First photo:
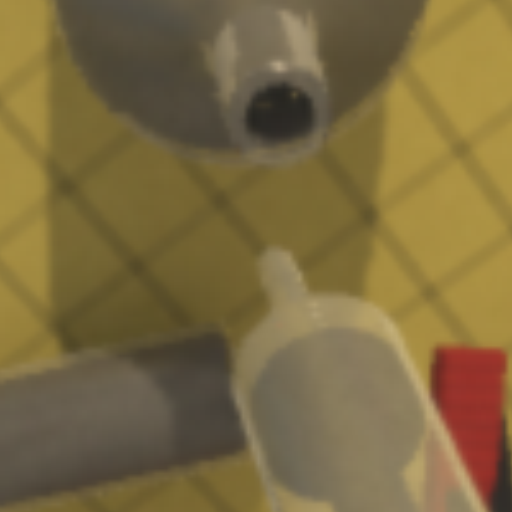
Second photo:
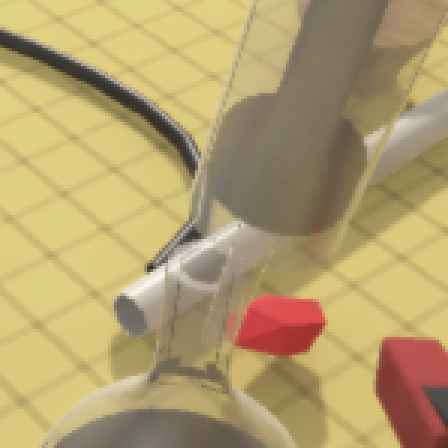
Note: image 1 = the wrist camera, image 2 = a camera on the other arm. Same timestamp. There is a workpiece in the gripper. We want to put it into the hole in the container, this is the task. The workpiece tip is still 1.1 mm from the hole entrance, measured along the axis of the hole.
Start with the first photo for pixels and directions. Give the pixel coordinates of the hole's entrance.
(279, 118)
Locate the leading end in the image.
(274, 263)
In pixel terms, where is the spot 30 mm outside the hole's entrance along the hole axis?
(311, 240)
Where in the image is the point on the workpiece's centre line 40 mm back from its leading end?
(365, 487)
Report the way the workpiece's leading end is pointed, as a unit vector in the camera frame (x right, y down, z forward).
[-0.17, -0.66, 0.73]
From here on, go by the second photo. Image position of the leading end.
(216, 339)
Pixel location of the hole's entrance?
(208, 264)
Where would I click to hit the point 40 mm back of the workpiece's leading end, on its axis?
(320, 74)
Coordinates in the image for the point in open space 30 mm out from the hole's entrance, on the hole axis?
(239, 65)
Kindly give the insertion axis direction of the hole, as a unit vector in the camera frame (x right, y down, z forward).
[-0.01, 0.68, 0.74]
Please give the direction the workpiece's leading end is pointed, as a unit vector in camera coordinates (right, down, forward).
[-0.12, 0.60, 0.79]
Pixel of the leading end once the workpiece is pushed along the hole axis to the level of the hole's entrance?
(215, 345)
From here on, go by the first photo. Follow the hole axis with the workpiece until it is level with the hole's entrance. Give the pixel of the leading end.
(273, 258)
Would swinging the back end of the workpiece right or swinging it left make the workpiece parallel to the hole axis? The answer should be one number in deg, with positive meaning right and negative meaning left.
-5
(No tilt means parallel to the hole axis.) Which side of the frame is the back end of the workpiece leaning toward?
Right
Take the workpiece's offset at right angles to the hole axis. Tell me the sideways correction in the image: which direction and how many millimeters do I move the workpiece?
Right, 4 mm
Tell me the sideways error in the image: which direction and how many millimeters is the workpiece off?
Left, 4 mm
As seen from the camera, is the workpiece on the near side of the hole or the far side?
far
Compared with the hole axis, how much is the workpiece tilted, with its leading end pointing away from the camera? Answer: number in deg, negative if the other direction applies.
-6
